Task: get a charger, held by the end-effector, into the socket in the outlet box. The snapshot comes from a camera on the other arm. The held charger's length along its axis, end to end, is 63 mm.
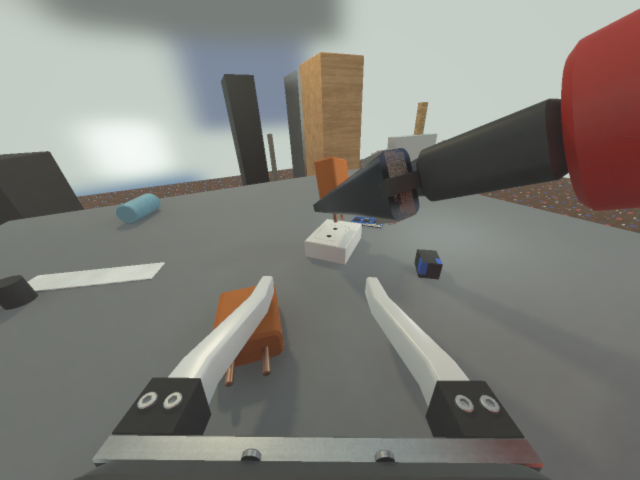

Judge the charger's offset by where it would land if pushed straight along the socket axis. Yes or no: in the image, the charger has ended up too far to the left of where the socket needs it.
No
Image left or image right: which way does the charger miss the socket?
Image right
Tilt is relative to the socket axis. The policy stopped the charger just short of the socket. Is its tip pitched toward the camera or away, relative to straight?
Its tip is pitched toward the camera.
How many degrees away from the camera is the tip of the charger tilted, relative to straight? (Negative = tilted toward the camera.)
-18°
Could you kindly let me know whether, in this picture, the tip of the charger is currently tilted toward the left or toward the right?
The tip is tilted toward the right.
